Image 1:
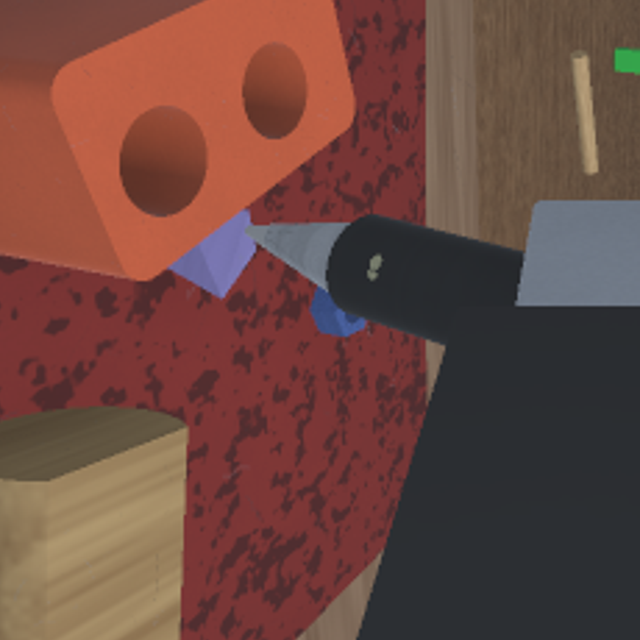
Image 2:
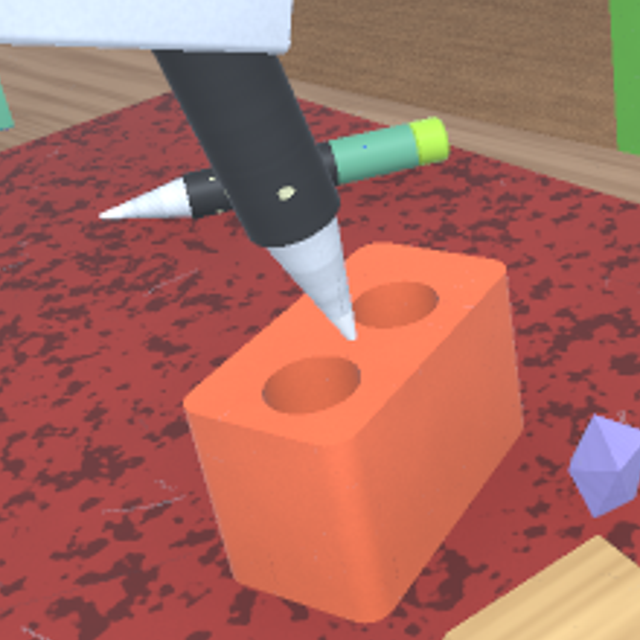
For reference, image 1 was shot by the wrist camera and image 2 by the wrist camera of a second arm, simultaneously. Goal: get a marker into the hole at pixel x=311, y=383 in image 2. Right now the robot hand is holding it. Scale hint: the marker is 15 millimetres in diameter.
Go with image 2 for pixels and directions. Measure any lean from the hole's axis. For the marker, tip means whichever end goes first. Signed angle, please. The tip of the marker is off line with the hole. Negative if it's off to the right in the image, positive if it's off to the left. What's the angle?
-11°

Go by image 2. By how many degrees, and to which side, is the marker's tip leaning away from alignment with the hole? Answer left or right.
11 degrees, right

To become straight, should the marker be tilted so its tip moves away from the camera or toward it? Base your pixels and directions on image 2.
It should be tilted so its tip moves toward the camera.

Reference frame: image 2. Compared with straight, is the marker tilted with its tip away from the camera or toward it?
It's tilted with its tip away from the camera.

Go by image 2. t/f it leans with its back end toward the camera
true

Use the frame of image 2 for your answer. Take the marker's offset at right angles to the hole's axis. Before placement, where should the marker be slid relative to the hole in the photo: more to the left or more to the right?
It should be slid more to the left.

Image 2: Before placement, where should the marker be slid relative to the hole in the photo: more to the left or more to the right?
It should be slid more to the left.

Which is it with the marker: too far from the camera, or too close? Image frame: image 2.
Too close to the camera, 7 mm.
